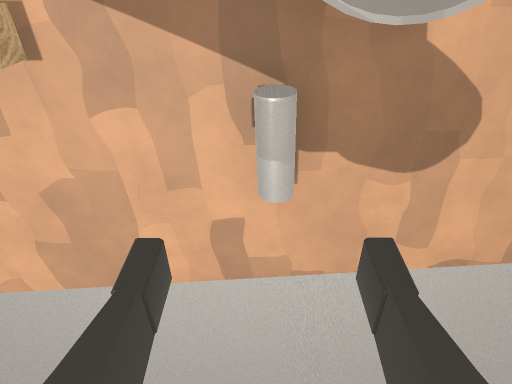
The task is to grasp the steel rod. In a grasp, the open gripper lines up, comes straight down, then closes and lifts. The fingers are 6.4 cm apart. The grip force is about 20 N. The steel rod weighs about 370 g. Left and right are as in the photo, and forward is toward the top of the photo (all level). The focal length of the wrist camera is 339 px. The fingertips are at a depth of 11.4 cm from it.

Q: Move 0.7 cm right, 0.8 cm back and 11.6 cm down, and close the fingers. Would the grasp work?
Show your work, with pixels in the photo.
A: Open fingertips: (223, 136) and (324, 135)
Their height above the table: 3.4 cm
Way in: clear.
Between the pads: nothing. They close 0.6 cm short of it.
Answer: No.

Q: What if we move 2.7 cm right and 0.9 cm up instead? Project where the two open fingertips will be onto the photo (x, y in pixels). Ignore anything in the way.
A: (247, 280) and (453, 280)

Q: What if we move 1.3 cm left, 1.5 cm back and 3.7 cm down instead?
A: (162, 223) and (304, 222)

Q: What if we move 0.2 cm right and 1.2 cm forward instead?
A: (169, 232) and (372, 231)

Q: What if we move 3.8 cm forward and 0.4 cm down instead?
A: (152, 153) and (379, 151)

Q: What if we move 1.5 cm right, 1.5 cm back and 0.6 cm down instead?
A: (218, 276) and (389, 276)

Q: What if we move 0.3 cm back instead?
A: (169, 266) and (357, 265)
